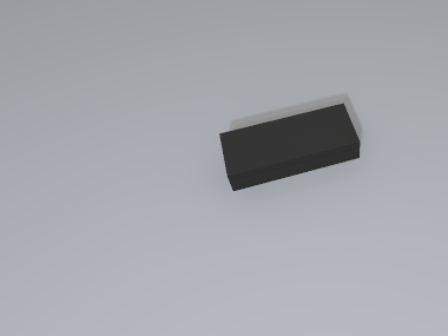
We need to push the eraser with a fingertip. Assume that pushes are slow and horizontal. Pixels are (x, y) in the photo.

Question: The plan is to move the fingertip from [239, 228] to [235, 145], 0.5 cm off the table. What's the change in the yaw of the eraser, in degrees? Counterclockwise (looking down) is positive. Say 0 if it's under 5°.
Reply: -45
